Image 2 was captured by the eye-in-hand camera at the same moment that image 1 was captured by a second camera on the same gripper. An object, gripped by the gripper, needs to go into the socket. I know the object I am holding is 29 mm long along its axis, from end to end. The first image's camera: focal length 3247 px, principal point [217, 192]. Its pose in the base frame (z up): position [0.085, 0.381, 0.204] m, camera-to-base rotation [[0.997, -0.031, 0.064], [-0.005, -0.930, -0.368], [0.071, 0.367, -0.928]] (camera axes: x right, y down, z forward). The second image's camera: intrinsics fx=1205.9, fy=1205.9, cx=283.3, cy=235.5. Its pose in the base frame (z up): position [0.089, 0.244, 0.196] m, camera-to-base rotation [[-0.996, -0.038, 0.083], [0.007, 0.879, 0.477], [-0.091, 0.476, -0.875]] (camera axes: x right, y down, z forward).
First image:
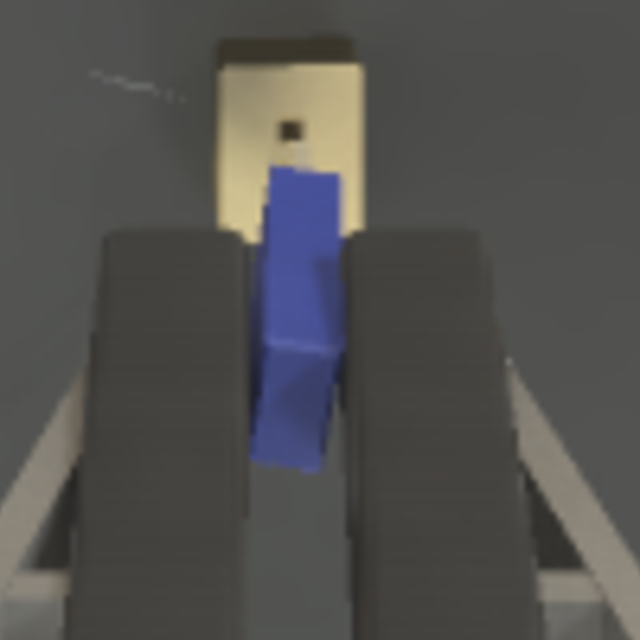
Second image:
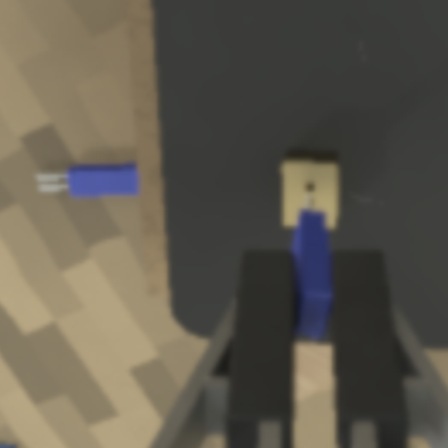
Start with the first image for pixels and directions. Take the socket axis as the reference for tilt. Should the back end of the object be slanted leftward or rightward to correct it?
It should be slanted rightward.

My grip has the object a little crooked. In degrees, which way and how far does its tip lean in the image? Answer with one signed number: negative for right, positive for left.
-6°

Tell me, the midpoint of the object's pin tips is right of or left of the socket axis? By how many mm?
Right, 0.1 mm

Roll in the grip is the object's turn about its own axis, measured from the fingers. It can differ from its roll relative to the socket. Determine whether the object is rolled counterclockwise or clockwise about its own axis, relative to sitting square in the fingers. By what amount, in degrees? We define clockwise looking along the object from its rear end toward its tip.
Clockwise, 9°

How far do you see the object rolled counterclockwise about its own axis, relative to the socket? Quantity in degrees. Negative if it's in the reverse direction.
-9

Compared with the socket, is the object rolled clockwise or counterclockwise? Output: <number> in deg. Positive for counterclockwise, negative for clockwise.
-9

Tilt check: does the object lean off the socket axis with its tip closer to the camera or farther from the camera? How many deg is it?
Farther, 2°
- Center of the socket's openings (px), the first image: [291, 155]
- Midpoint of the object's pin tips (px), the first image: [297, 171]
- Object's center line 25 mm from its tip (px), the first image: [293, 369]
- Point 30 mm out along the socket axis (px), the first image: [353, 395]
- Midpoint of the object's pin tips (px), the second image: [307, 203]
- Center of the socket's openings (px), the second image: [309, 195]
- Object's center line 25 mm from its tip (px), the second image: [313, 298]
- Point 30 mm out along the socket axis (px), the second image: [291, 307]
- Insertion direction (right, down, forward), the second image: [0.09, -0.48, 0.87]
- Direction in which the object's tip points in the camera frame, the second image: [-0.01, -0.48, 0.88]
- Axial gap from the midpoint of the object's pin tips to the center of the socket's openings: 2.5 mm
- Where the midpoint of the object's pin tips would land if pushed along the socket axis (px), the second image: [308, 195]
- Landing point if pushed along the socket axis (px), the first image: [293, 154]
